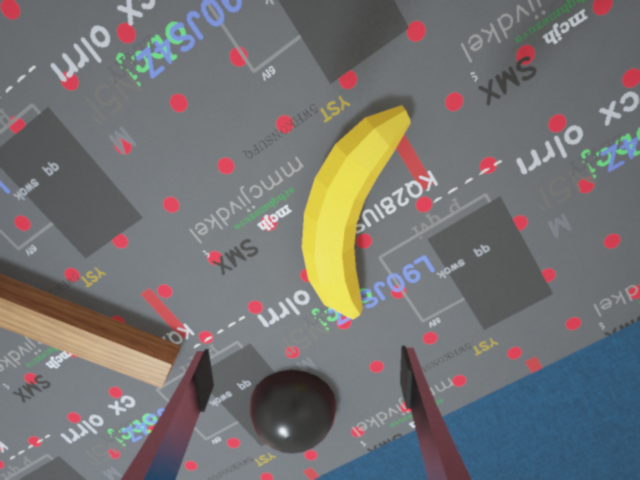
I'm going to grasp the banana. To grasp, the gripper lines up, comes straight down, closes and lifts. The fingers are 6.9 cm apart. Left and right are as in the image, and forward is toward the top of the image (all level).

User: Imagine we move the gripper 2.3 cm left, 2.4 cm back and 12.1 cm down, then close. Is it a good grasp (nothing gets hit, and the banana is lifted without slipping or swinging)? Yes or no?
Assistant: No

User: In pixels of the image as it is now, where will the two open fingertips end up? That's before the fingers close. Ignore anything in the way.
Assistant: (226, 280) and (332, 277)

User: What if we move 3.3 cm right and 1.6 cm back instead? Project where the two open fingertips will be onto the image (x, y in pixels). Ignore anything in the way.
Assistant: (302, 403) and (485, 400)

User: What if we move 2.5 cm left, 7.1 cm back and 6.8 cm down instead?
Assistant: (209, 394) and (328, 392)

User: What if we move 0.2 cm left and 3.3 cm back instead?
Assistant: (214, 436) and (390, 434)

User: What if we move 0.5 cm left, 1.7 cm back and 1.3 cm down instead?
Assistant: (210, 380) and (379, 378)
